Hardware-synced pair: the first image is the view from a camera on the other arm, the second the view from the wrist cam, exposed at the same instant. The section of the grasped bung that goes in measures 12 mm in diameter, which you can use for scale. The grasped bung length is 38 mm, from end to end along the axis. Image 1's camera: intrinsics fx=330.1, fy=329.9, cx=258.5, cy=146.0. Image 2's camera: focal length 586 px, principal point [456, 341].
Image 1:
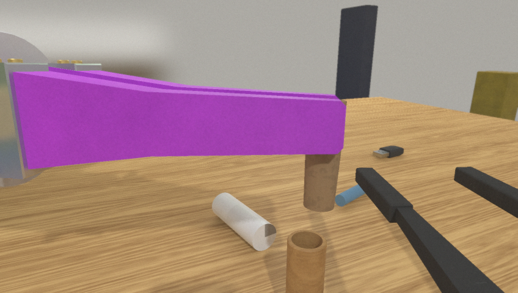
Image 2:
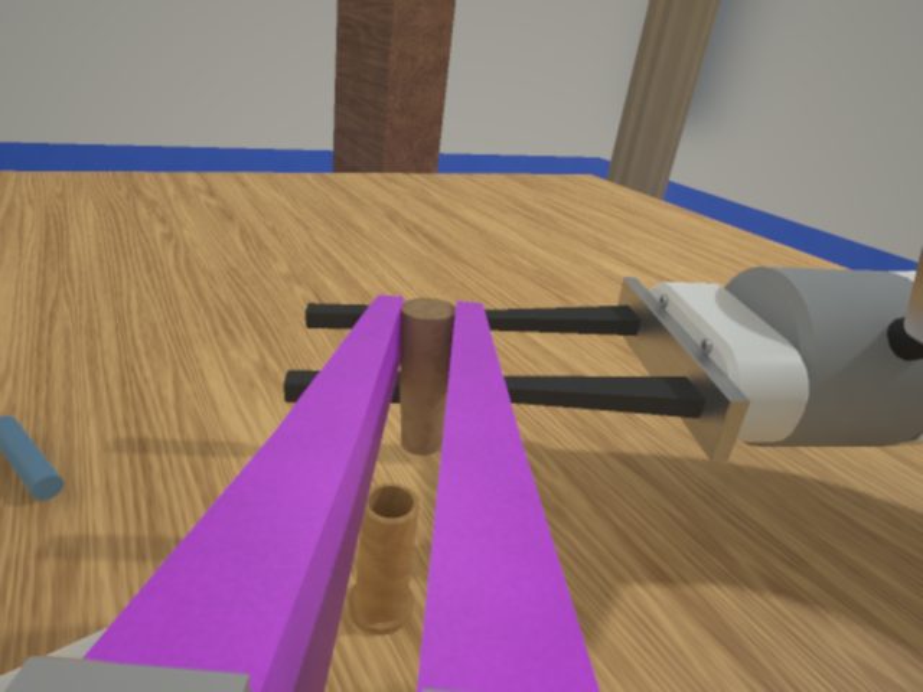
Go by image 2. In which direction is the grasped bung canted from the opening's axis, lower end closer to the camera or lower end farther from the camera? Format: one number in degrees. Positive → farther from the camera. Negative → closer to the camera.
-1
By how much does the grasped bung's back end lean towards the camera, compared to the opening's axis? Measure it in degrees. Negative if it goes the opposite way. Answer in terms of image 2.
-1
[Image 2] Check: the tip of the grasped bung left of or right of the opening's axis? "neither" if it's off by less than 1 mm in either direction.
right
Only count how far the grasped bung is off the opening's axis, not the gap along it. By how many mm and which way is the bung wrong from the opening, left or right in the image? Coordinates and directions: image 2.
6.3 mm right
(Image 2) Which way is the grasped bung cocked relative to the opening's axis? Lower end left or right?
right
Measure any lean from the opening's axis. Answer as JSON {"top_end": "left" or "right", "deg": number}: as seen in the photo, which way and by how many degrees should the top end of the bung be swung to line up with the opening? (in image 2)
{"top_end": "right", "deg": 3}
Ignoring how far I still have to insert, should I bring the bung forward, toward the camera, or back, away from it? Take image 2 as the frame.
I should bring it forward.
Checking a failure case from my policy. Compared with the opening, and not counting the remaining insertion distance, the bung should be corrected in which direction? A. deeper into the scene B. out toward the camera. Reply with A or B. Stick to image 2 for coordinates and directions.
B
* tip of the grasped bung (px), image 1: [318, 205]
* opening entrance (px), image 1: [306, 239]
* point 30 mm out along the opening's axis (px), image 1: [310, 168]
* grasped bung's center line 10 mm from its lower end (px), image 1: [320, 179]
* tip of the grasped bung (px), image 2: [421, 442]
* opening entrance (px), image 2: [391, 501]
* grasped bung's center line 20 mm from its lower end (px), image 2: [425, 375]
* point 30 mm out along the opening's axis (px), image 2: [400, 408]
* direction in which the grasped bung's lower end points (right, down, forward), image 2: [-0.07, 0.90, 0.44]
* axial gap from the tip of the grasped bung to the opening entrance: 18.2 mm
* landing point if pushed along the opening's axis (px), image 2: [415, 495]
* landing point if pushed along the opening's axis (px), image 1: [315, 249]
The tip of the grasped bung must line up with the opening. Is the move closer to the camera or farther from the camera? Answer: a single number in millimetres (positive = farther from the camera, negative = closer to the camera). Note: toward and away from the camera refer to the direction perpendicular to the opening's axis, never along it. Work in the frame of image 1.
+6.0
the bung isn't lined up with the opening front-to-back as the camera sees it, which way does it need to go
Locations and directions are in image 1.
back, away from the camera
